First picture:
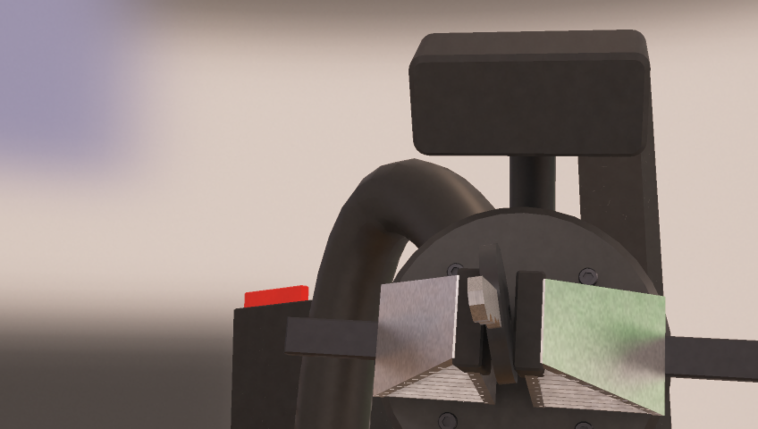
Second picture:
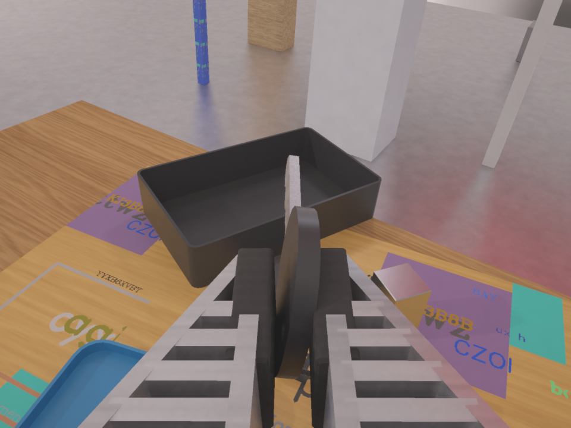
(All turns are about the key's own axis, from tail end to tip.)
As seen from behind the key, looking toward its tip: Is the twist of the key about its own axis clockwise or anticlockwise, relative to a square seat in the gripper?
clockwise
